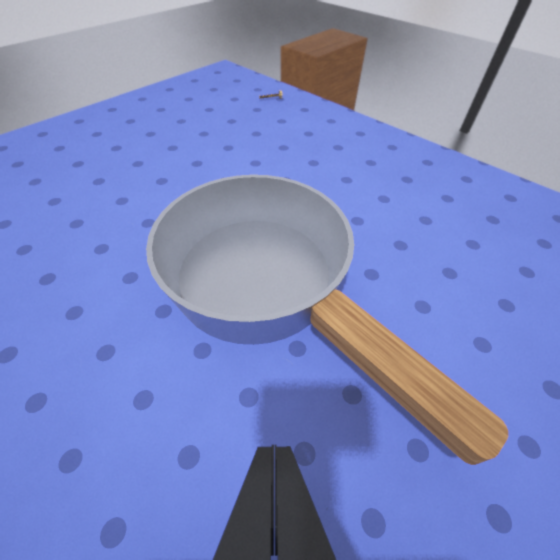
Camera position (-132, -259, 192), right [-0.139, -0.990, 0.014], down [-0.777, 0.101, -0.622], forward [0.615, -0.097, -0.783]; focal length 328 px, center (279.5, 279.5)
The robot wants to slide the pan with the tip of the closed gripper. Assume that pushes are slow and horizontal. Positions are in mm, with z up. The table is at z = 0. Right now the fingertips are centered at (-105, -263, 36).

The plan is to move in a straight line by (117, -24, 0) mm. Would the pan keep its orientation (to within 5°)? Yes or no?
No

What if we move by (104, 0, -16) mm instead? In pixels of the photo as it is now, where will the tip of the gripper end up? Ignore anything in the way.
(253, 285)

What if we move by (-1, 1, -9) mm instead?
(271, 462)
